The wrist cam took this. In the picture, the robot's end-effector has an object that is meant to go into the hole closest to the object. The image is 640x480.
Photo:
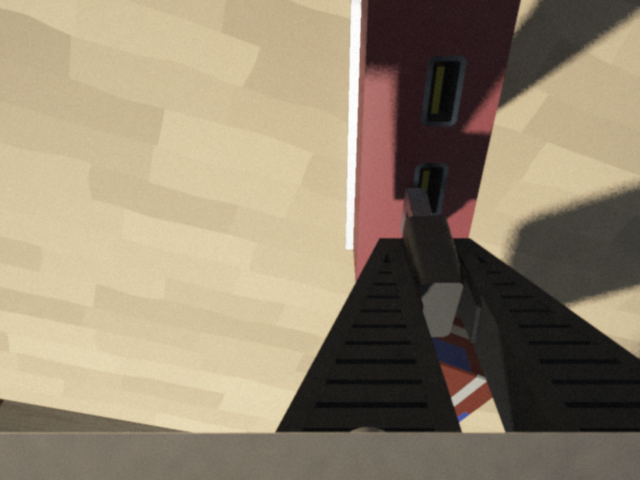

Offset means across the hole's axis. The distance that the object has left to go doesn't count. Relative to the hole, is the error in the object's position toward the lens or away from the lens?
Away from the lens

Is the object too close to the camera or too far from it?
Too far

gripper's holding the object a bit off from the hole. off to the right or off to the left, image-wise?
to the left

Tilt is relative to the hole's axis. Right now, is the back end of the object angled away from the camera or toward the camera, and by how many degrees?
Away from the camera, 4 degrees
